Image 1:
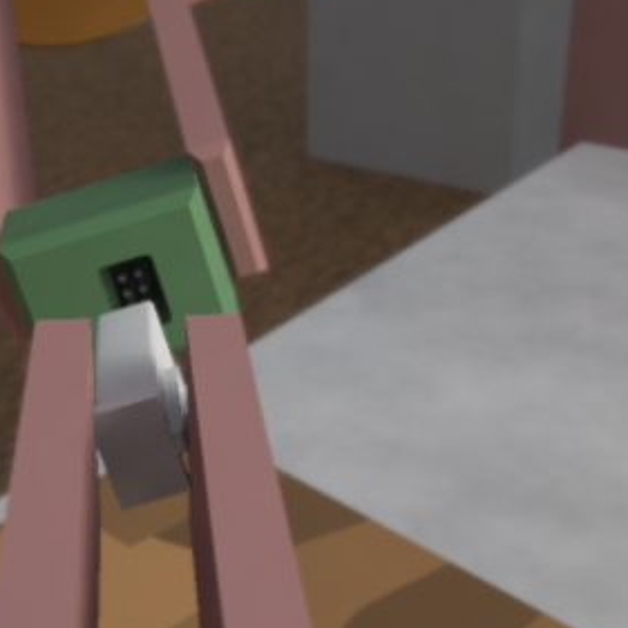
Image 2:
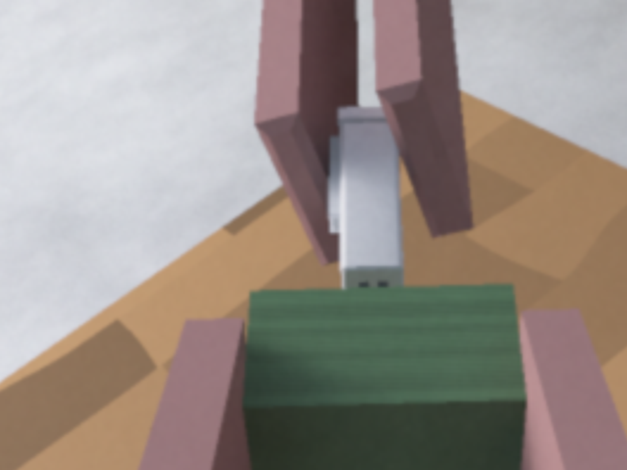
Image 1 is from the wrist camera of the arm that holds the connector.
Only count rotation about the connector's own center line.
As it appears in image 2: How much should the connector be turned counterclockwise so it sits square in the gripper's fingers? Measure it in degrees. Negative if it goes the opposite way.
16.3

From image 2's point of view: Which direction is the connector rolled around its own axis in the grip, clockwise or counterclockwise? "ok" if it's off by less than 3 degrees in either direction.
Clockwise

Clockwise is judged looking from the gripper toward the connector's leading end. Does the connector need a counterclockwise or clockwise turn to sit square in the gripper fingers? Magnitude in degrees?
16.3 degrees clockwise
